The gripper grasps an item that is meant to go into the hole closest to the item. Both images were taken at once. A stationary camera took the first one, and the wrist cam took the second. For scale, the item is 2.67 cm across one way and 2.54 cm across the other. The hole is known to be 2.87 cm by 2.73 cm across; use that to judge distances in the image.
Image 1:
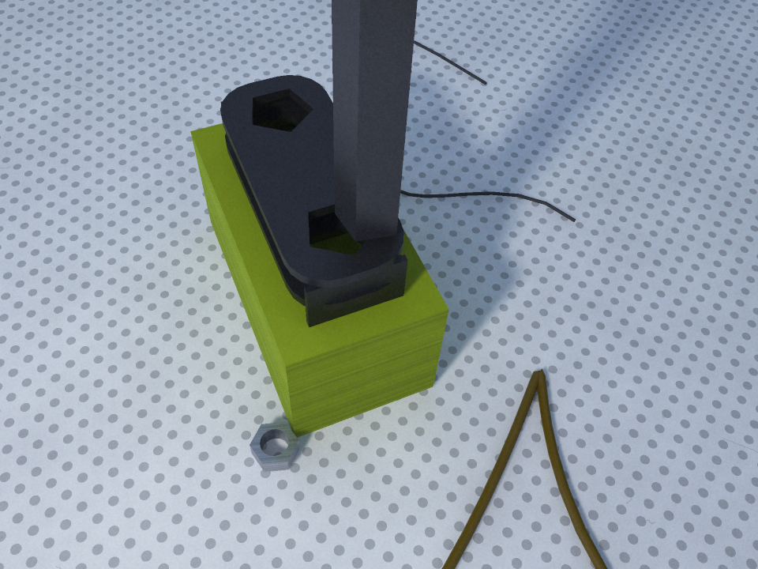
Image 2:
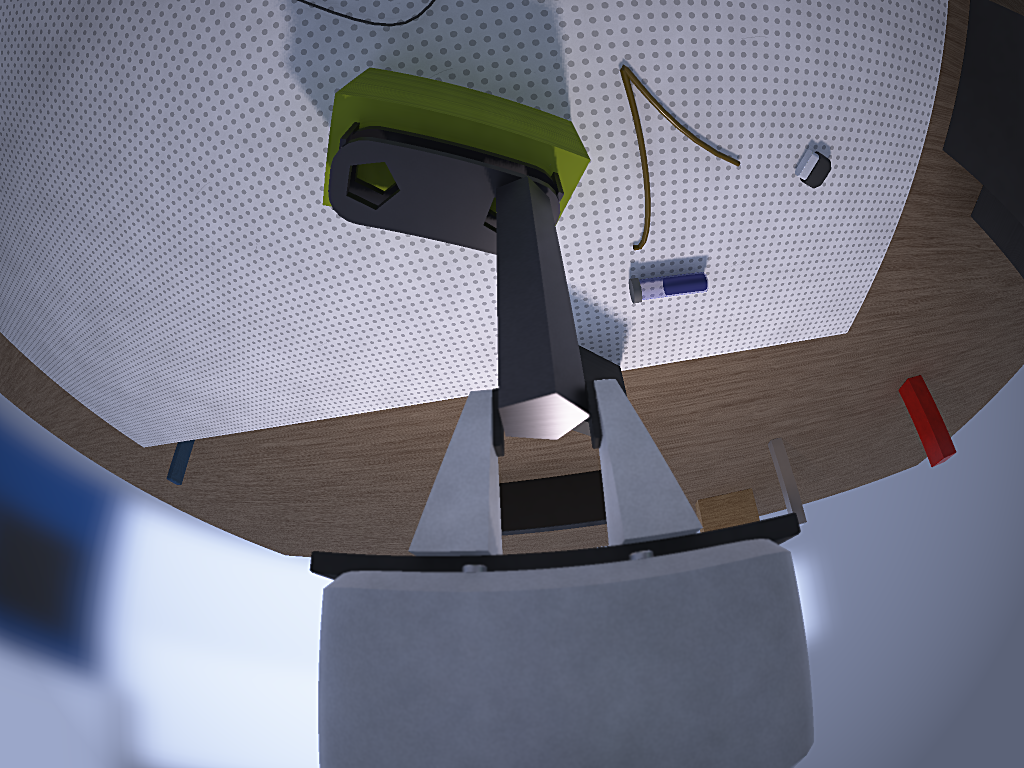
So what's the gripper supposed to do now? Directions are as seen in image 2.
Roll the item 26 deg clockwise, as seen from its tail end. Move the item 5.8 mm left and 11.3 mm away from the camera. Then slide it straight in.

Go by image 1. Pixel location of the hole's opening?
(339, 227)

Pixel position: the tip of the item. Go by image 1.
(369, 216)

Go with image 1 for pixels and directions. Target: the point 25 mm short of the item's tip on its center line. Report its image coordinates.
(371, 173)

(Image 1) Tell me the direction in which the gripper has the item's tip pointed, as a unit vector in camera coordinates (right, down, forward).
[-0.04, 0.58, 0.82]

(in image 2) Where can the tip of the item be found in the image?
(521, 200)

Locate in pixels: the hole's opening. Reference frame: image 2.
(511, 217)

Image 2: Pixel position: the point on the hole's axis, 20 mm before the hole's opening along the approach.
(512, 239)

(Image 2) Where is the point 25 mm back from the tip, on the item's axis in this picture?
(523, 226)

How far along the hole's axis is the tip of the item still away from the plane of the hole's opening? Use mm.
2.0 mm

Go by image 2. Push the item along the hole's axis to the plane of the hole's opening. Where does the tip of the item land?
(520, 198)

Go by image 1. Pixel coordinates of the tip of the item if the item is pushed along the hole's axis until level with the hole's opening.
(369, 219)
